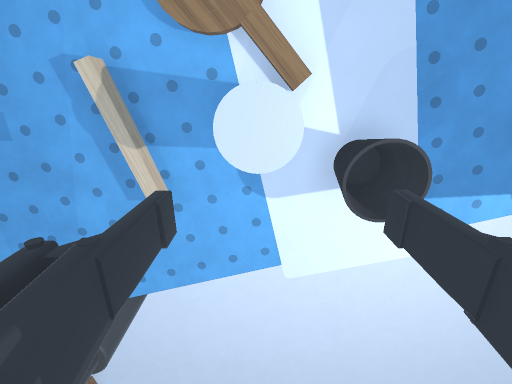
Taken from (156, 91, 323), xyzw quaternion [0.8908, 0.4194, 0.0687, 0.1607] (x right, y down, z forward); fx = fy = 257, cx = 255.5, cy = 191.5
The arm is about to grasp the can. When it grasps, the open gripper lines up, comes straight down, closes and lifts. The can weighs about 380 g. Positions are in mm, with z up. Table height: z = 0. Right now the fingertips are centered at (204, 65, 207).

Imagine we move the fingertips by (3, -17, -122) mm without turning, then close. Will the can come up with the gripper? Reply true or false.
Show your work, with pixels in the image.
Open fingertips: (203, 172) and (313, 171)
Their height above the table: 85 mm
Way in: clear.
The fingers overlap it by 25 mm from their tips.
They meet a corner or a slope.
That's too steep for friction to hold.
Answer: false

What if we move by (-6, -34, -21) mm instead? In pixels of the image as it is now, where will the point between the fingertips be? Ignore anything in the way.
(225, 223)

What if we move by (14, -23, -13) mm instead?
(262, 242)
